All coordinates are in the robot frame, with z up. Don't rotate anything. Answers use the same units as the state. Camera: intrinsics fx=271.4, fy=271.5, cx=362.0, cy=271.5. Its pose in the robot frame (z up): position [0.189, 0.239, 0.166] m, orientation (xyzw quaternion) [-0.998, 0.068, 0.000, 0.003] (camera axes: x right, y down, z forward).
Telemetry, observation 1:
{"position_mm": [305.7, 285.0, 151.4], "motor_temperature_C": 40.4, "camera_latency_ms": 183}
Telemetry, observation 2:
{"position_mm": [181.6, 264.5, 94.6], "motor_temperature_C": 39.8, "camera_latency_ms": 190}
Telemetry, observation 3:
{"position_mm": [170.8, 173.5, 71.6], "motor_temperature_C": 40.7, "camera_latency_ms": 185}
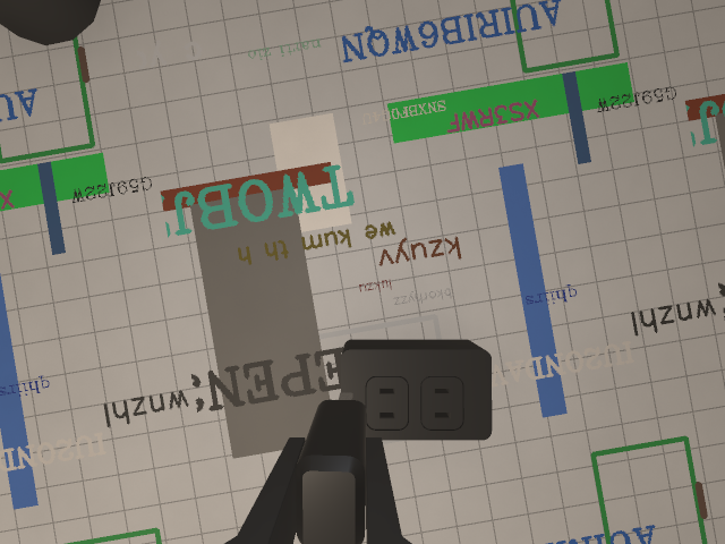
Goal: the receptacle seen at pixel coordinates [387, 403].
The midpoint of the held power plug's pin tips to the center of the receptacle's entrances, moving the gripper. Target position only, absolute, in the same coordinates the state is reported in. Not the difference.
[191.2, 168.1, 62.8]
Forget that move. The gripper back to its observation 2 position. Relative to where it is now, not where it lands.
[10.8, 91.0, 23.0]
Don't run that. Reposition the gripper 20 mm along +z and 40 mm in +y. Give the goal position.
[170.8, 213.5, 91.6]
